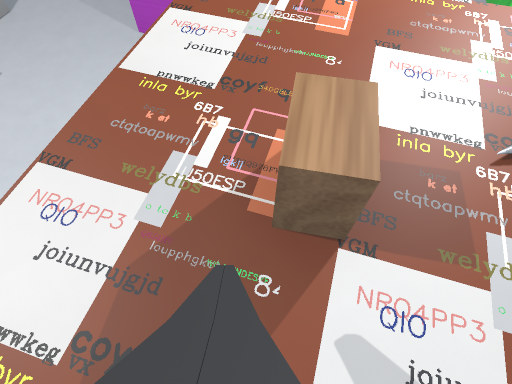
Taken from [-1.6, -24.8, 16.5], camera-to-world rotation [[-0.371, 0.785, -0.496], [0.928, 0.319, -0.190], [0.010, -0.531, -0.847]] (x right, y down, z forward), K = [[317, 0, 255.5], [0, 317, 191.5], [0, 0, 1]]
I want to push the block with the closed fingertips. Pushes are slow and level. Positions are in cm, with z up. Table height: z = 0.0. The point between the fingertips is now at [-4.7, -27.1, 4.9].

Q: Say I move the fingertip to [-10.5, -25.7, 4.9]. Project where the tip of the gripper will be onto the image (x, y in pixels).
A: [306, 166]

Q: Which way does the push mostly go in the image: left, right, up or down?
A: up

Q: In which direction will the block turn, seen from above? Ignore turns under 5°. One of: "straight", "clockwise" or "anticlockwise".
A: straight
